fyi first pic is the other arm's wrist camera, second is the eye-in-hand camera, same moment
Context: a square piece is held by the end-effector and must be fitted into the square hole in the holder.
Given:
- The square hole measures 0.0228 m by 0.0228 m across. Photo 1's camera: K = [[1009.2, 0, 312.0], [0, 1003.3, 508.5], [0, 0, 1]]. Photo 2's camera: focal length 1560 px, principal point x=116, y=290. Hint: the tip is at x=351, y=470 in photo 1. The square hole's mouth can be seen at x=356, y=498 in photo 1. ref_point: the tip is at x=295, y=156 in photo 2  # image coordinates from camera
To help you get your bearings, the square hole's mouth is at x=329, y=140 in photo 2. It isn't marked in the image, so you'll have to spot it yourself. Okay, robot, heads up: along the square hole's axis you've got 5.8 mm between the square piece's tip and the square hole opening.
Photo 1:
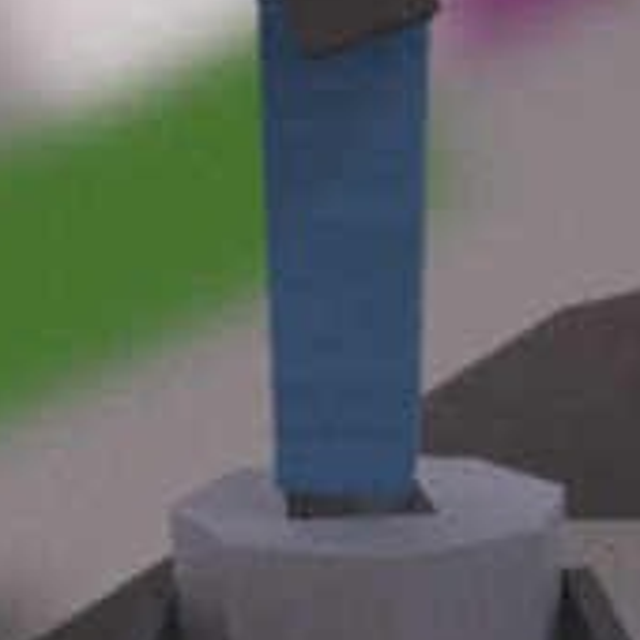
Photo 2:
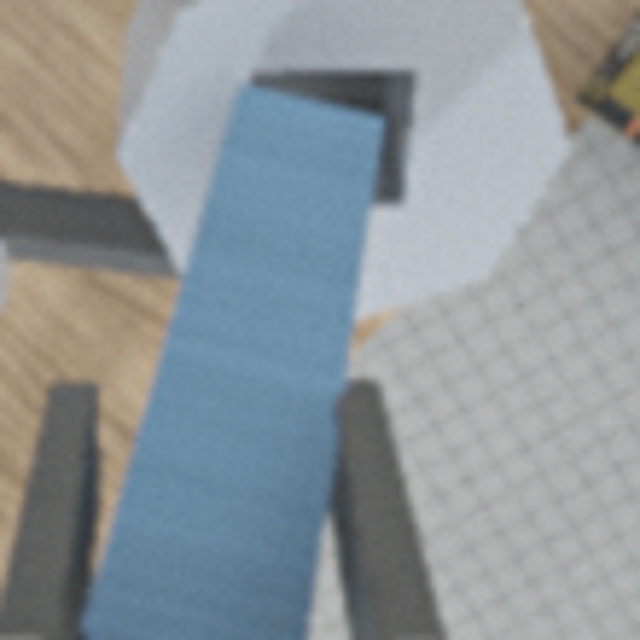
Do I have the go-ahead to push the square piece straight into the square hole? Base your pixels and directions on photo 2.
No. Swing the square piece's back end 9.5° to the right, pivoting on its tip. Turn it 11.8° anticlockwise, as seen from its back end. Shift the square piece 5 mm to the right and 2 mm away from the viewer. Then push it straight in.

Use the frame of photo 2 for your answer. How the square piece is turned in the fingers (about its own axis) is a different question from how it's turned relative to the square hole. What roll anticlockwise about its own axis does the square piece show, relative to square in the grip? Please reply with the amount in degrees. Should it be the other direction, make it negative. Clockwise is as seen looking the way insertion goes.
-11.7

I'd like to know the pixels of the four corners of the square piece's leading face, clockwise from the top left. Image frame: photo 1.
x=303, y=448, x=412, y=451, x=405, y=496, x=284, y=491

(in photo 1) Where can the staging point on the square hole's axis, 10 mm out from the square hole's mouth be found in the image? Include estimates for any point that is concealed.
x=354, y=437

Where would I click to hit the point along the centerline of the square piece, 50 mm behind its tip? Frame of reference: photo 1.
x=349, y=128

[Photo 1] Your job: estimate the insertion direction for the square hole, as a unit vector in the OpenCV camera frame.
[0.03, 0.96, 0.26]

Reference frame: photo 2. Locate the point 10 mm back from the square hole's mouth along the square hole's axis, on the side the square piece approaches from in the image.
x=334, y=179

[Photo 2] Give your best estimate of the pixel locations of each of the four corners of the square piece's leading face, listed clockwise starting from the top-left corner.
x=245, y=86, x=375, y=119, x=342, y=222, x=219, y=191

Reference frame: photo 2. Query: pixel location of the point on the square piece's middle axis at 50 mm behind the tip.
x=243, y=392

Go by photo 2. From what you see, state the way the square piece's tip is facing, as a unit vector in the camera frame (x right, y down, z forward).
[0.21, -0.61, 0.77]

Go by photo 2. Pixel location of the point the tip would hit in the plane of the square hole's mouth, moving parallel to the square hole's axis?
x=293, y=134

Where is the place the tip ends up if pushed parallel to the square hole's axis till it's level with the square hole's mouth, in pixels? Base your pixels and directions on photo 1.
x=352, y=506

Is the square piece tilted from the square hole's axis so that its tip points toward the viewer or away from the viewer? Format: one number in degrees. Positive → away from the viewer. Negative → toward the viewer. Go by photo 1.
9.4

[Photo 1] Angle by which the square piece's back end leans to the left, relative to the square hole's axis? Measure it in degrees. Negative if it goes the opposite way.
-1.1
